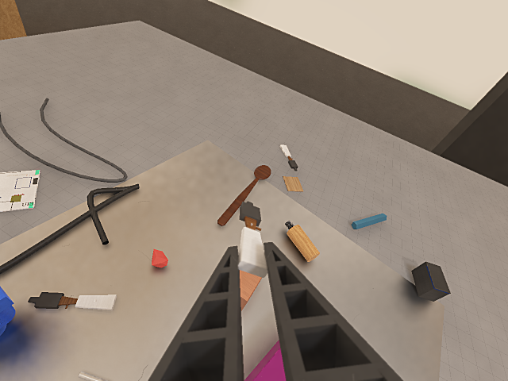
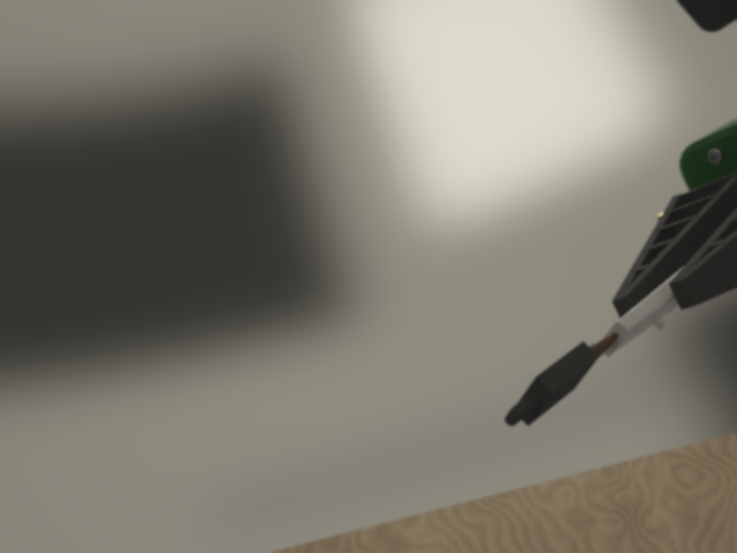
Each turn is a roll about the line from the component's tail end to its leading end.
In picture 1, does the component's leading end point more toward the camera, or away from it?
away
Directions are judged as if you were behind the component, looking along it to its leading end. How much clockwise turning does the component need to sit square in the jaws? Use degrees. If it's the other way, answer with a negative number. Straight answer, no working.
-29
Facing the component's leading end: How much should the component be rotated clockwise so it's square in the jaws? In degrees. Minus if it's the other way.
29
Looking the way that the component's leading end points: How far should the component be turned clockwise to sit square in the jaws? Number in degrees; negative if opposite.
-29
